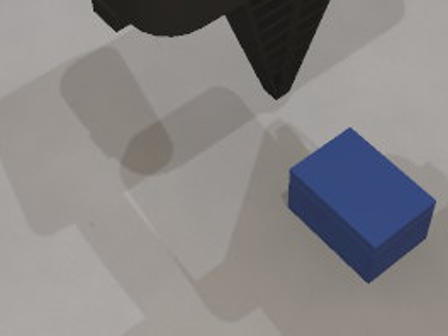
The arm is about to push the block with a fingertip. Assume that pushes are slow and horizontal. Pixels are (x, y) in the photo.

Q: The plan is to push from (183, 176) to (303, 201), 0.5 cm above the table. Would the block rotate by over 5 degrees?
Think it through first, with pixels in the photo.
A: In the photo, it goes mostly right.
The center of mass is at (359, 204). Projected to the push's height, it's at (357, 213).
The push's line passes through the center of mass.
Pushing right, through the center of mass, slides it with almost no turn.
Answer: No.
